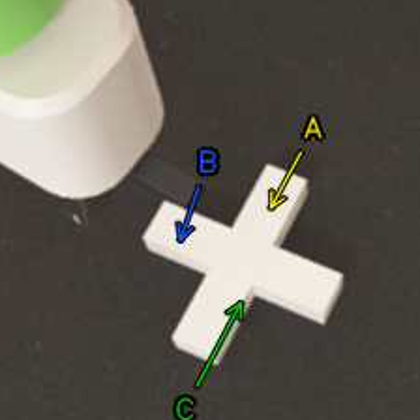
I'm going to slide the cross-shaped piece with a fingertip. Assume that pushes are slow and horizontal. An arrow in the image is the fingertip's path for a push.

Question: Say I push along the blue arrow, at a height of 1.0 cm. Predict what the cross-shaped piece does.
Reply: It slides, and turns counterclockwise by about 20° (seen from above).
